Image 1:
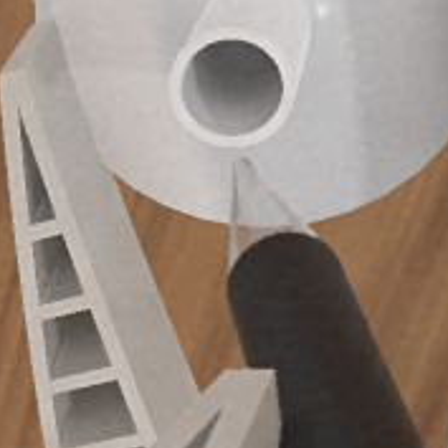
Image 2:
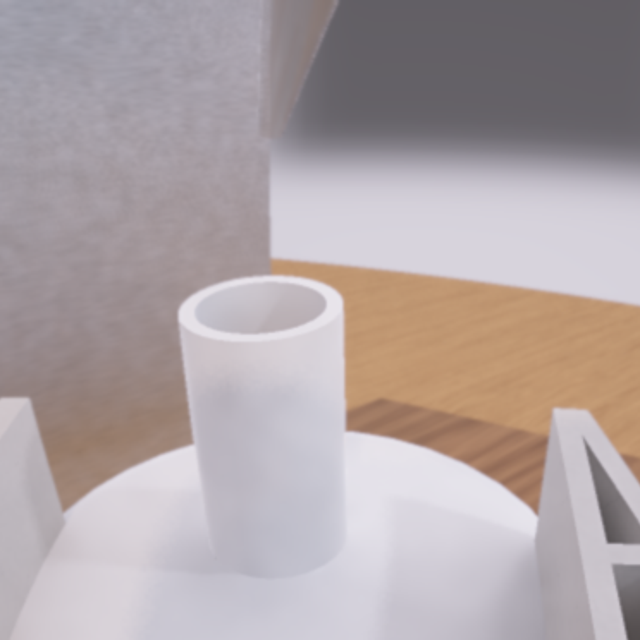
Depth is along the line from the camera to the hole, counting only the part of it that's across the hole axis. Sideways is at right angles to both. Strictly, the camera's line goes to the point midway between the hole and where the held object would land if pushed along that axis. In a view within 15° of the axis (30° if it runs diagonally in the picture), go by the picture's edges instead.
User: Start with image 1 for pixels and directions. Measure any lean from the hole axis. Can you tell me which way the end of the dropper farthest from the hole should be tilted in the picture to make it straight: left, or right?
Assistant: Left
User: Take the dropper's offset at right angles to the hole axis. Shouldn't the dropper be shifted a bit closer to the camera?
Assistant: Yes
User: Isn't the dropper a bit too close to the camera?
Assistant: No
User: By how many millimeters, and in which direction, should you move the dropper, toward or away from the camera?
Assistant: 1.7 mm toward the camera
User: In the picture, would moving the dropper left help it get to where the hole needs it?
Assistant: Yes
